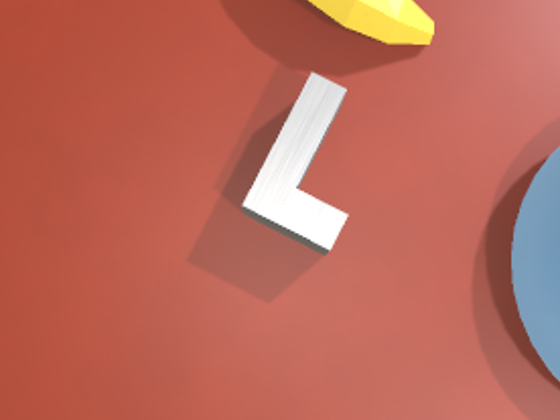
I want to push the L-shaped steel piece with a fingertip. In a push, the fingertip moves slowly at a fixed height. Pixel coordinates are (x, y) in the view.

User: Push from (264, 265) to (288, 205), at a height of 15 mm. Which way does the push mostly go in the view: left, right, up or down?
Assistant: up

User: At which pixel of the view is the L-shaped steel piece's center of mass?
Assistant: (298, 172)

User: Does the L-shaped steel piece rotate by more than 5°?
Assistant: No.
